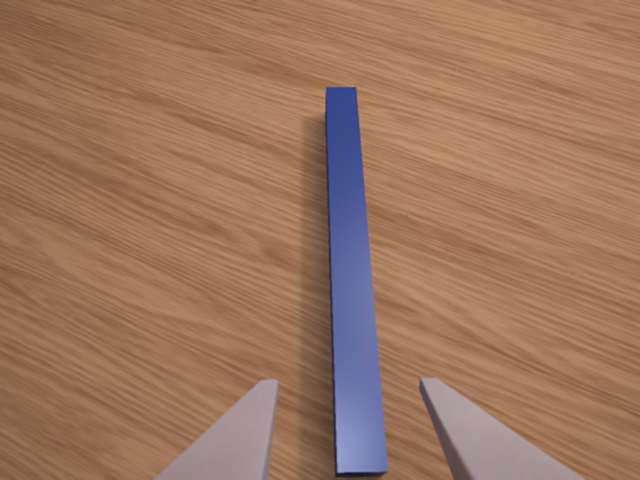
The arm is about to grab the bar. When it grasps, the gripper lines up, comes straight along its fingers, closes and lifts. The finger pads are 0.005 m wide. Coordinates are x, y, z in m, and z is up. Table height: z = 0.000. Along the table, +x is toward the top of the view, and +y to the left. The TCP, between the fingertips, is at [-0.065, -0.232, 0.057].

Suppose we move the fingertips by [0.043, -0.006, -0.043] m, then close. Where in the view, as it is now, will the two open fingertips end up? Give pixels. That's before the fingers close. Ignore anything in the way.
[305, 306] and [402, 305]

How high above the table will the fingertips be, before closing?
0.014 m

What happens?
It's held firmly, and lifts cleanly.
